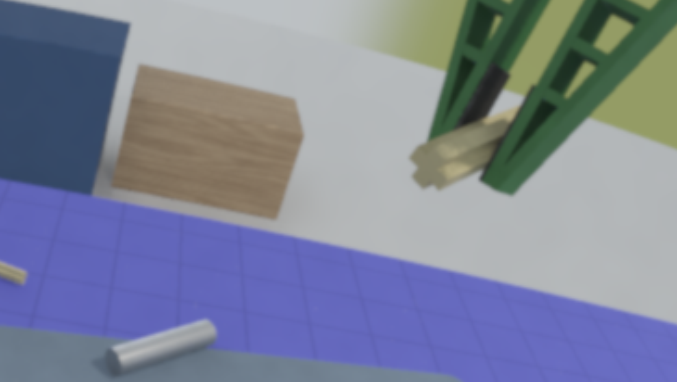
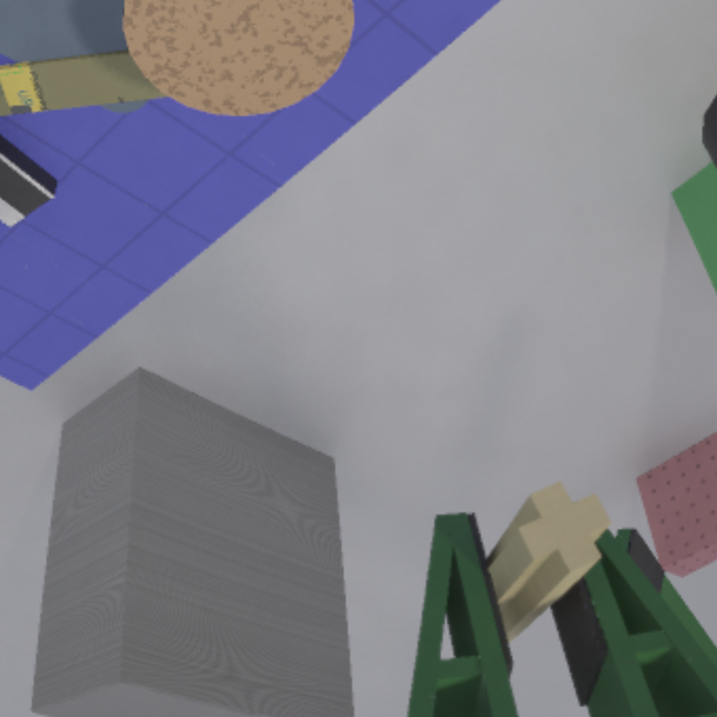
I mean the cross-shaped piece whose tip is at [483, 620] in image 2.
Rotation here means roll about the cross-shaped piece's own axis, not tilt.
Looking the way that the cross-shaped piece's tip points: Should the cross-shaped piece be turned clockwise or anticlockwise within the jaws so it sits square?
clockwise
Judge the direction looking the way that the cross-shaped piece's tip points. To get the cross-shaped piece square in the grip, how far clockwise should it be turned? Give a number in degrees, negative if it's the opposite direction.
18
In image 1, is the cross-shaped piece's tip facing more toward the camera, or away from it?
toward
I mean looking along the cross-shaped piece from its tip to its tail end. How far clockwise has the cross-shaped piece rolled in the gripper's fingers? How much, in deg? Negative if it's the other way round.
18
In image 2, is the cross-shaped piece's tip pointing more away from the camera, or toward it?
away
